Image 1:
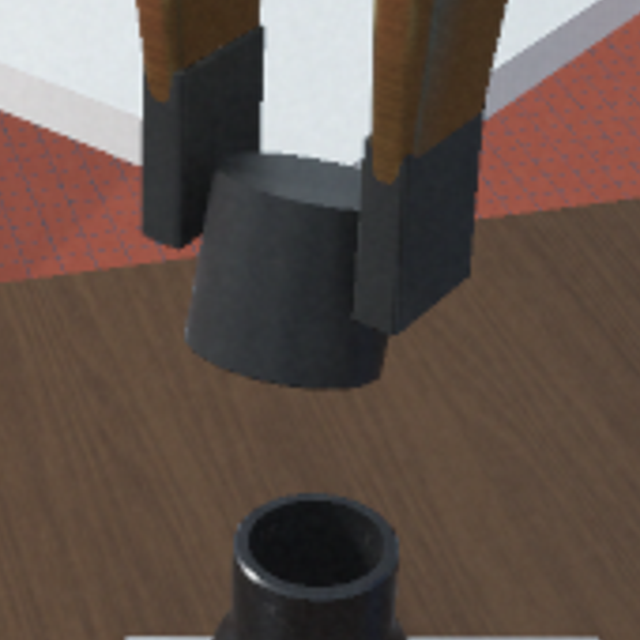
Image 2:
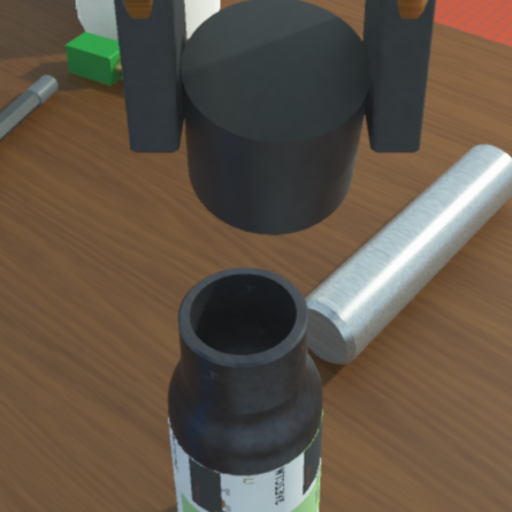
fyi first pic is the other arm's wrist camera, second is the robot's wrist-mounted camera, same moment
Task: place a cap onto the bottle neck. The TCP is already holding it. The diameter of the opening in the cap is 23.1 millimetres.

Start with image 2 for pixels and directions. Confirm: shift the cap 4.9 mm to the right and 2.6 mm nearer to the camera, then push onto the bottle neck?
Not yet. That move goes the wrong way. Tilt the cap's back end 18° further from the camera, pivoting on its bottom. Move the cap 4.9 mm to the left and 2.6 mm nearer to the camera. Then push it straight on.
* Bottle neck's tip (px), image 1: (316, 542)
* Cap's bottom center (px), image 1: (282, 354)
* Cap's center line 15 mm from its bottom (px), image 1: (303, 243)
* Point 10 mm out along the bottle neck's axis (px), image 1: (319, 483)
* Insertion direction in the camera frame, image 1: [-0.04, 0.87, 0.48]
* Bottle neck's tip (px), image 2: (243, 312)
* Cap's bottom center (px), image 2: (270, 163)
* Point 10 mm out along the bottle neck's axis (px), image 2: (242, 269)
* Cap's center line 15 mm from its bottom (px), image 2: (274, 103)
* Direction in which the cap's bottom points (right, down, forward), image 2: [-0.04, 0.65, 0.76]
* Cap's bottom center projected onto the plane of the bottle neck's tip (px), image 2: (271, 300)
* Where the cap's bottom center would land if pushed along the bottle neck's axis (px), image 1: (275, 539)
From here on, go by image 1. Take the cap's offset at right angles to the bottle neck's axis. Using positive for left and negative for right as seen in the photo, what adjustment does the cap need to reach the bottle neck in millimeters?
-5.5 mm
